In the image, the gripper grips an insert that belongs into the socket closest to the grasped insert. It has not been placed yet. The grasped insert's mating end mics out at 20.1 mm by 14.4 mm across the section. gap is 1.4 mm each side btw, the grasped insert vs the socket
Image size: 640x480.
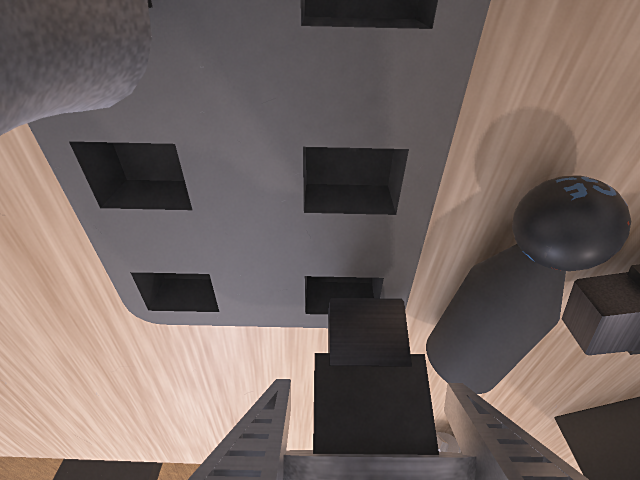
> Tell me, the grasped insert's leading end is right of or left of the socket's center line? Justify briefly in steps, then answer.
Leading end at [363, 306], socket at [342, 296]
Gap along the axis ≈ 5.4 mm
Pushed straight in, it lands at [361, 292]
Its miss has a component of 19.6 px right
Scale that way ≈ 3.32 px/mm
Offset = 19.6 / 3.32 = 5.9 mm
Answer: Right

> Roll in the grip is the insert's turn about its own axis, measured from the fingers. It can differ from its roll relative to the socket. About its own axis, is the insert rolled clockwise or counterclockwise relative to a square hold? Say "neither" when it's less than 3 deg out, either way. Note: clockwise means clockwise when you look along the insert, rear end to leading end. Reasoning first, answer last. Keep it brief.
Across its leading end, its midline runs from [330, 306] to [396, 306]
Square in the fingers, that would run from [330, 306] to [396, 306]
So it's rolled about 0°
Answer: neither

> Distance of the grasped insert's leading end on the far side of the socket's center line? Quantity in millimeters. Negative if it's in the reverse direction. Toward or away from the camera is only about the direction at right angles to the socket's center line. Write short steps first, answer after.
Leading end at [363, 306], socket at [342, 296]
Gap along the axis ≈ 5.4 mm
Pushed straight in, it lands at [361, 292]
Its miss has a component of 3.3 px toward the camera
Scale that way ≈ 2.23 px/mm
Offset = 3.3 / 2.23 = 1.5 mm
Answer: -1.5

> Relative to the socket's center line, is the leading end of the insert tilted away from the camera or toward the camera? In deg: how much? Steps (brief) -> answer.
If it were straight, the insert would be seen about 50° from end-on
It's seen about 71° from end-on
Its rear end leans 71 - 50 = 21° away from the camera, so its leading end points toward the camera
Answer: Toward, 21 deg

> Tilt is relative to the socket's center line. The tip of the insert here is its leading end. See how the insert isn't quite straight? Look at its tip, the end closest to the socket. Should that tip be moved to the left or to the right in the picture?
Left

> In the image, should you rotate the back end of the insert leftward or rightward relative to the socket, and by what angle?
Rightward, 2°
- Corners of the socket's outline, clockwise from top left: [304, 276], [383, 277], [376, 315], [305, 314]
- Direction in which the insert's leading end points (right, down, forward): [0.01, -0.87, 0.50]
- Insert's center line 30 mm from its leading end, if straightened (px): [375, 413]
